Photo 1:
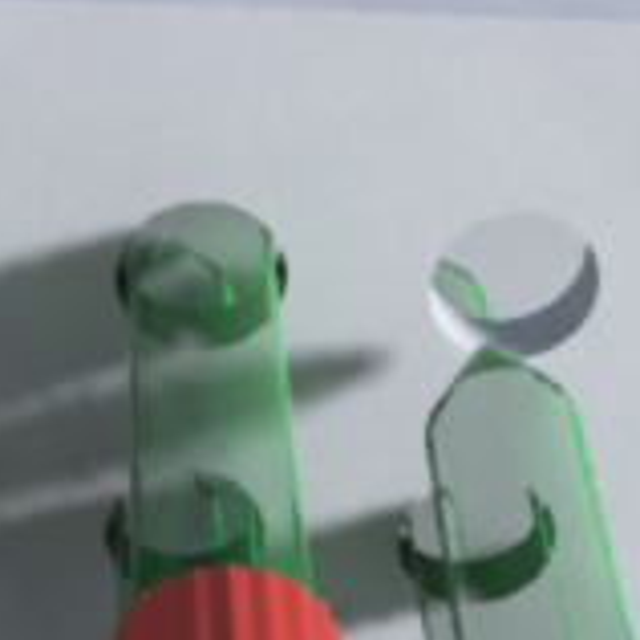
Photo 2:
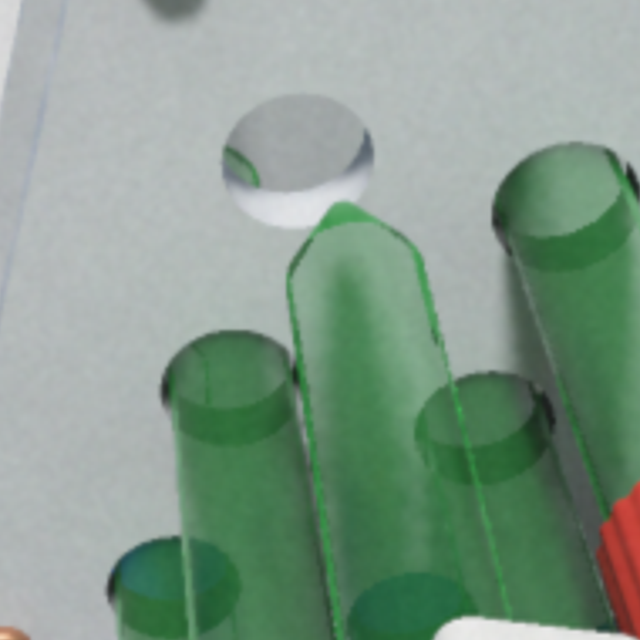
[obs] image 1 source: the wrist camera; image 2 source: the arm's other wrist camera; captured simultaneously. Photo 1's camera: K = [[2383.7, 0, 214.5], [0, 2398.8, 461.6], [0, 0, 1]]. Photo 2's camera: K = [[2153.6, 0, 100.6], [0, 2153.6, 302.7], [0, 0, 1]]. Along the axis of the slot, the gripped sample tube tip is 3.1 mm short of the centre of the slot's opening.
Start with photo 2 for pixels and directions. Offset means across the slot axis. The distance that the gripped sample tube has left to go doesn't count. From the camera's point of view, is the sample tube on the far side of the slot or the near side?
The far side

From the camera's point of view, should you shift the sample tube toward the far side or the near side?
The near side

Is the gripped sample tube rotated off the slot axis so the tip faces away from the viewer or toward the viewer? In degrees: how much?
1° toward

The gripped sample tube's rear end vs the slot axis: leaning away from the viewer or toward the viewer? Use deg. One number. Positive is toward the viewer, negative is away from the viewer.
-1
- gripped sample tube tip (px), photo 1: (488, 359)
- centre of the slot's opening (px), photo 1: (514, 287)
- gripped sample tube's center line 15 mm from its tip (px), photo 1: (517, 509)
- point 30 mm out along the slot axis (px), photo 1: (602, 602)
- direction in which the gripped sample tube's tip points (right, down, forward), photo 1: [-0.01, -0.56, 0.83]
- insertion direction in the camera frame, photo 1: [-0.04, -0.57, 0.82]
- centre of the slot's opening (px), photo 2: (297, 161)
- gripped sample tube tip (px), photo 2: (342, 214)
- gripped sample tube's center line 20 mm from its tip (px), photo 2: (379, 399)
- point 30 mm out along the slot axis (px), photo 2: (351, 432)
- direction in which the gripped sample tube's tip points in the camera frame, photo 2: [-0.01, -0.56, 0.83]
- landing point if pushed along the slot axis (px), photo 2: (337, 190)
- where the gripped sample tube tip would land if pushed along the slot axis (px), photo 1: (481, 331)
